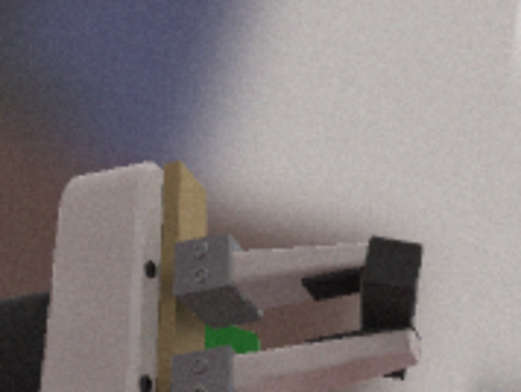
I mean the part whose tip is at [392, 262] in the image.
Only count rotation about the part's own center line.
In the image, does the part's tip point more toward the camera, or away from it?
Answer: Toward
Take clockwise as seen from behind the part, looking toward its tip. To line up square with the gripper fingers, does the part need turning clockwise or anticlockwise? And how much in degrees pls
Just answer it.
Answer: 16° clockwise
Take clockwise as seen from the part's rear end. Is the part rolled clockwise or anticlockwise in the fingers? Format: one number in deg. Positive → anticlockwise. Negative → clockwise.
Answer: 16
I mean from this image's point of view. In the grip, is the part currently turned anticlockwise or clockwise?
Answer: Clockwise
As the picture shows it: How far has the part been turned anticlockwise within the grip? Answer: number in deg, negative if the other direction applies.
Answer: -16
